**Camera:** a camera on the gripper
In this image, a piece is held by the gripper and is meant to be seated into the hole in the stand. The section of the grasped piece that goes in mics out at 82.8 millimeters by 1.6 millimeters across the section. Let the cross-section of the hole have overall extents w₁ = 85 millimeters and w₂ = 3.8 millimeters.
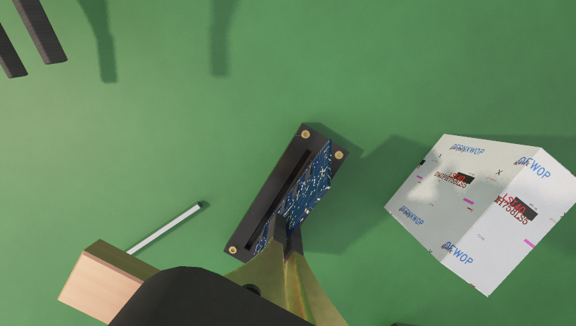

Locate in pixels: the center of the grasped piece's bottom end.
(293, 188)
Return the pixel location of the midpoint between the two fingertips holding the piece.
(284, 225)
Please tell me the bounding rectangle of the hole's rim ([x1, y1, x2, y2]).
[245, 149, 312, 250]
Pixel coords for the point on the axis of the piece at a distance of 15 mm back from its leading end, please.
(290, 202)
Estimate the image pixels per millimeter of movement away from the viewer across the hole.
1.4
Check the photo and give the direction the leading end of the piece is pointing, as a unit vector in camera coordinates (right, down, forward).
[0.14, -0.47, 0.87]
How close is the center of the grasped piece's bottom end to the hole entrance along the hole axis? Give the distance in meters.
0.018 m
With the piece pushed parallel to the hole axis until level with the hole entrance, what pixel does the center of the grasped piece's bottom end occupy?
(292, 181)
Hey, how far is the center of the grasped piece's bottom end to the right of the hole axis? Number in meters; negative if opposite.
0.011
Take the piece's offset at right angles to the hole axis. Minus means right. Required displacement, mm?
11 mm
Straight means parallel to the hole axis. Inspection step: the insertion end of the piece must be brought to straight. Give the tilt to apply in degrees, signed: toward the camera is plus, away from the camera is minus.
-18.6°
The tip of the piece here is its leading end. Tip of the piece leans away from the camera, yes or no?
No
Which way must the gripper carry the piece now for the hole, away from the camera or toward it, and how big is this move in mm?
Away from the camera, 15 mm.
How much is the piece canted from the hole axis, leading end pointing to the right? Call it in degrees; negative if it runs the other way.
9.0
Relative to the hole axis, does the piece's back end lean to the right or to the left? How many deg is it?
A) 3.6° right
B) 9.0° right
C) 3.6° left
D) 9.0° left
D
